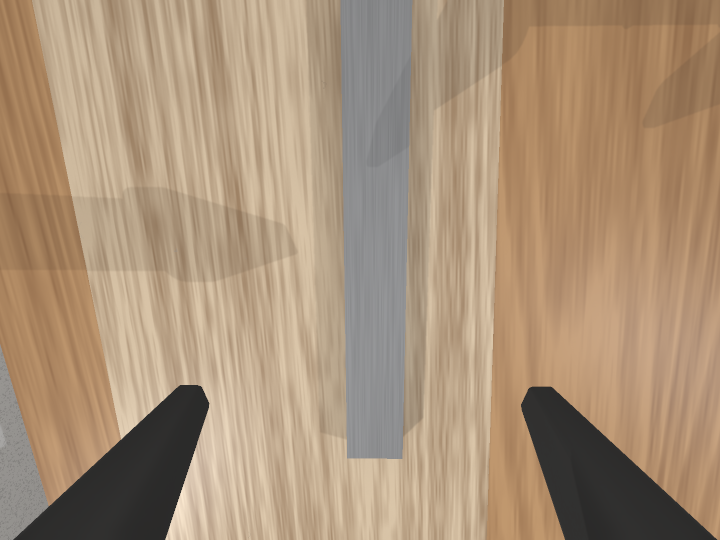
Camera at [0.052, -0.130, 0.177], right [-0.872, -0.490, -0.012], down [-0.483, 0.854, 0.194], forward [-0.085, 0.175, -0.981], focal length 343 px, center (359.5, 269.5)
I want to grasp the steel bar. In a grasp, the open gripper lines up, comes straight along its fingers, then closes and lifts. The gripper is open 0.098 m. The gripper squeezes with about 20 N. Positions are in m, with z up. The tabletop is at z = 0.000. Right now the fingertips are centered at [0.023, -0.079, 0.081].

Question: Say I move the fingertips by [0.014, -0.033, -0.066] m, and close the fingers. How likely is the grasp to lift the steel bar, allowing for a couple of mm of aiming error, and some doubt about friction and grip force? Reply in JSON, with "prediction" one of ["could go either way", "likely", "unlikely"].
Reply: {"prediction": "could go either way"}
